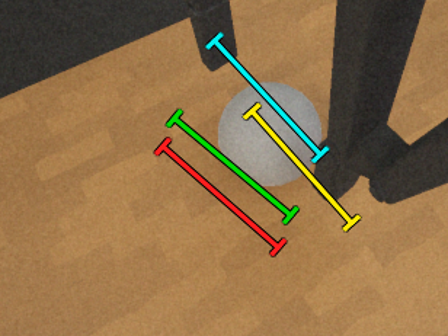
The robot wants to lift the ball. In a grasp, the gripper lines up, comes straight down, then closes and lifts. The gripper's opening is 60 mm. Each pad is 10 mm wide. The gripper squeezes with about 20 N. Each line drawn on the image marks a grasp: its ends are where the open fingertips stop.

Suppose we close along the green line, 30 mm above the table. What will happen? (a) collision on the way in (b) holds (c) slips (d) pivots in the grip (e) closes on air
c
